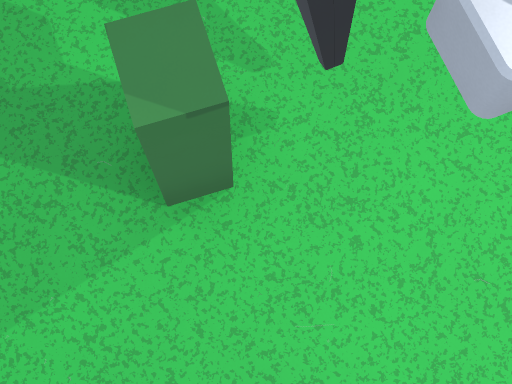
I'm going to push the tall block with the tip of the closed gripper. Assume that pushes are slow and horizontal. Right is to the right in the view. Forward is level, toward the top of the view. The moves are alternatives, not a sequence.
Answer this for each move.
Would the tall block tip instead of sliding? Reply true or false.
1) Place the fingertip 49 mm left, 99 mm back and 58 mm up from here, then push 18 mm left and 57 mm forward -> true
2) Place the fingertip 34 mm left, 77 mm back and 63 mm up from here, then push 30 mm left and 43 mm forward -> true
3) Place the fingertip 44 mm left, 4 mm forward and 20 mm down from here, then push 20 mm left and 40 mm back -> false
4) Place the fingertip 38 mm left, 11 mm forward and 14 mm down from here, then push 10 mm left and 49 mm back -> false
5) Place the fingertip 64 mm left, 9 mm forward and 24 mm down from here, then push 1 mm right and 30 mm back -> false
